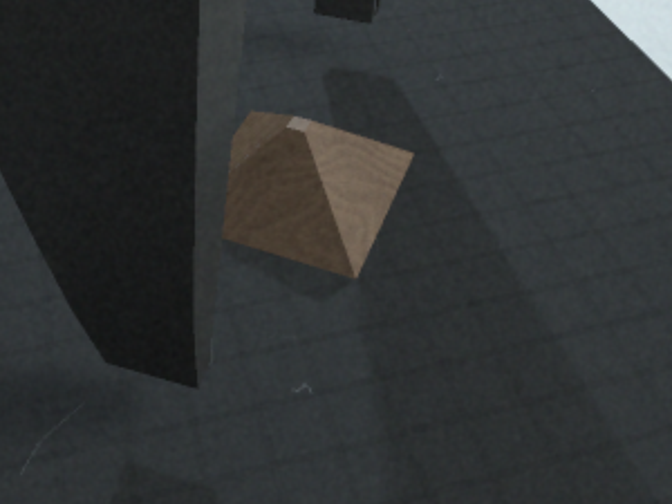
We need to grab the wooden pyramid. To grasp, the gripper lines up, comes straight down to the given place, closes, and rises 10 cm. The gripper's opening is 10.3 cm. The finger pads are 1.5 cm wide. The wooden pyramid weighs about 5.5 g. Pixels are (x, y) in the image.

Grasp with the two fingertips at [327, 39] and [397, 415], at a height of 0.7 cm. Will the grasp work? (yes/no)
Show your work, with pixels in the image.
Way in: clear.
The fingers overlap it by 0.9 cm from their tips.
They meet a corner or a slope.
That's too steep for friction to hold.
Answer: no
